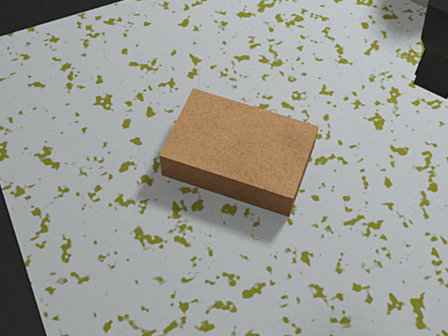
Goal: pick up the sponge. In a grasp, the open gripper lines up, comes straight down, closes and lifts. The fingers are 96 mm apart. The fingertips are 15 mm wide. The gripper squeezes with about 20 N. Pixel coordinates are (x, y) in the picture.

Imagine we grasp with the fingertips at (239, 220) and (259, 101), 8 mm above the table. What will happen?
It's held firmly, and lifts cleanly.
